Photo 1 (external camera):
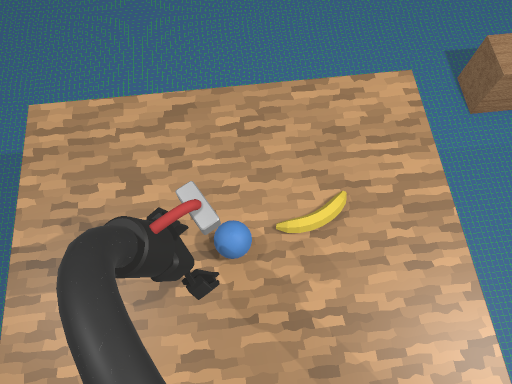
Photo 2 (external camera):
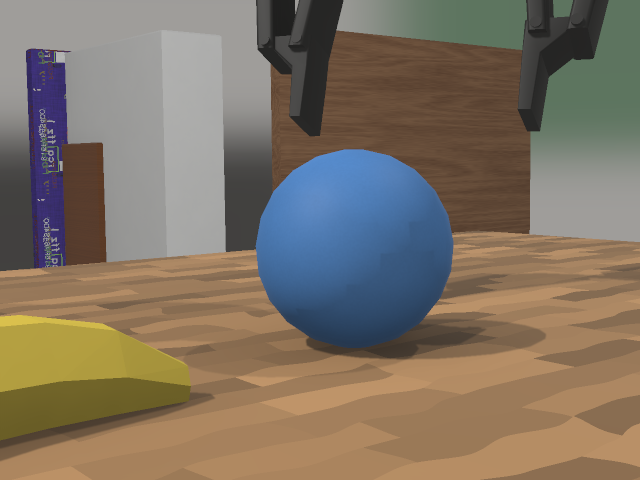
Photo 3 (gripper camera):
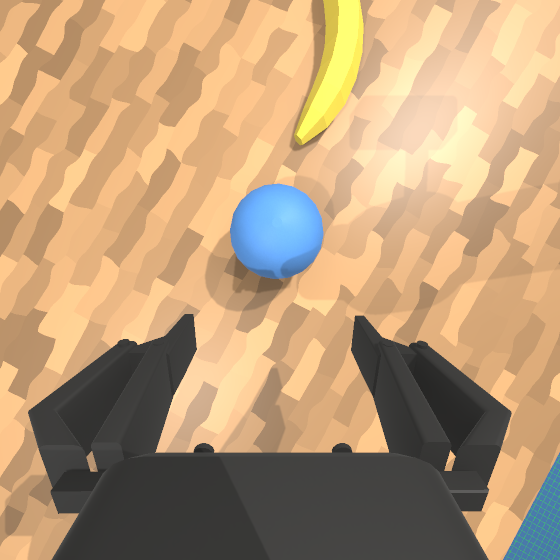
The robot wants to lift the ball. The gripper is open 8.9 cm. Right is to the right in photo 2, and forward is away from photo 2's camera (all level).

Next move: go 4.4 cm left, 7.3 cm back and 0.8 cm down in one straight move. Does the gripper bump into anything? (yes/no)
no
